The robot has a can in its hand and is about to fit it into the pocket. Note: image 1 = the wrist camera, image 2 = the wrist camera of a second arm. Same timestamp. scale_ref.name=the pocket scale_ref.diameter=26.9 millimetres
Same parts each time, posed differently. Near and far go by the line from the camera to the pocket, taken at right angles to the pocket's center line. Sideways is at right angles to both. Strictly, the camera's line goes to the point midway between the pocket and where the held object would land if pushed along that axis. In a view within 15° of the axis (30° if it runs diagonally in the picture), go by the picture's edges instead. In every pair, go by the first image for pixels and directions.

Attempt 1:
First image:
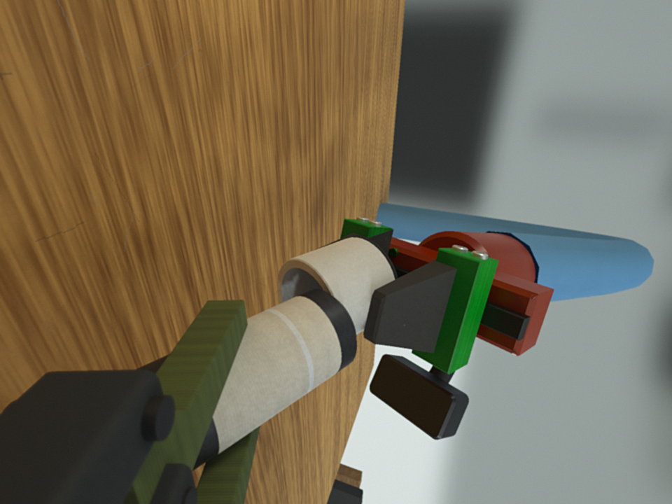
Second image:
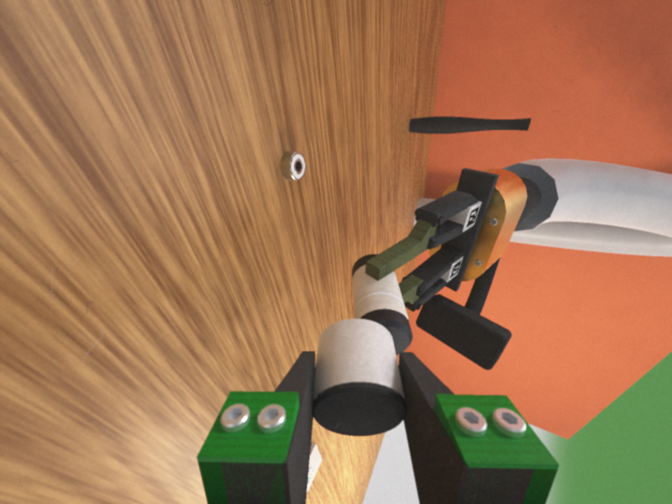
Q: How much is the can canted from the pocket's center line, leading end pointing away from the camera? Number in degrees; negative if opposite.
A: 0

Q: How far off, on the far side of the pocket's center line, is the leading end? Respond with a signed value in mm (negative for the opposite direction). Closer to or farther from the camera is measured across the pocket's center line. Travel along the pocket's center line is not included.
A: -9.2

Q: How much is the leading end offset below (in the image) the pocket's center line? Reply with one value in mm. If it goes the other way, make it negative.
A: +9.1

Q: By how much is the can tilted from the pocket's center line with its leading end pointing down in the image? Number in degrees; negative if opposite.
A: 0

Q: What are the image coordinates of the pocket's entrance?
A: (305, 306)

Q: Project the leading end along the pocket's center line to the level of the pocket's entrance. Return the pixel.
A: (332, 324)

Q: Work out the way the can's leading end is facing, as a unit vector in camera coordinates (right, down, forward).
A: [0.72, -0.28, 0.63]

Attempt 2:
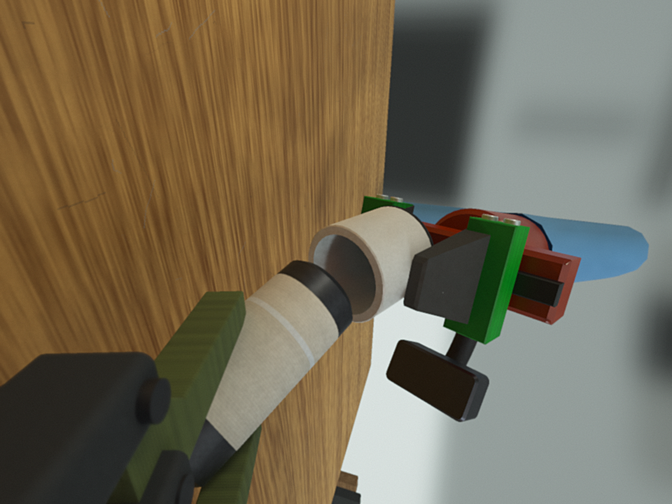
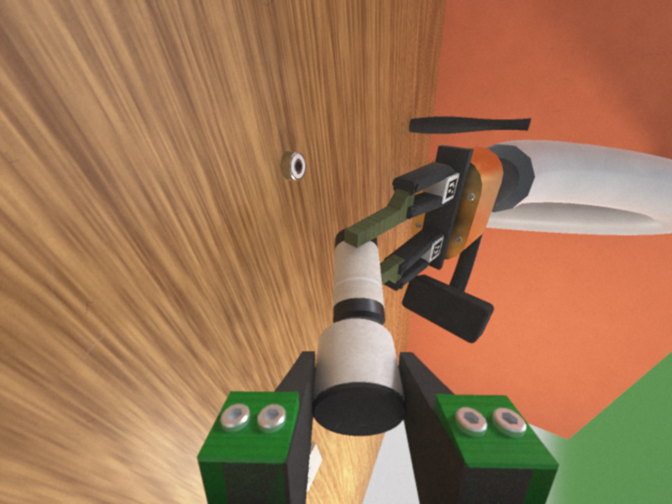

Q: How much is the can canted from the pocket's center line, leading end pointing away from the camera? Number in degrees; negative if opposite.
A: -12

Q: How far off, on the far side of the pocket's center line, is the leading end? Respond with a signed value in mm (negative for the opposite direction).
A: -1.8

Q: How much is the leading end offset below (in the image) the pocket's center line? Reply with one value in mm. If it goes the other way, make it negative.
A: +1.4

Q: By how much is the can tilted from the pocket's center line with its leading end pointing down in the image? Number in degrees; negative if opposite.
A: -16

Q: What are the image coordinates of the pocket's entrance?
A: (342, 275)

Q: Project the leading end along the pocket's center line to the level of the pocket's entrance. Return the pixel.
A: (347, 277)

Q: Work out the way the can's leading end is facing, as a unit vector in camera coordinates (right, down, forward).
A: [0.64, -0.59, 0.49]
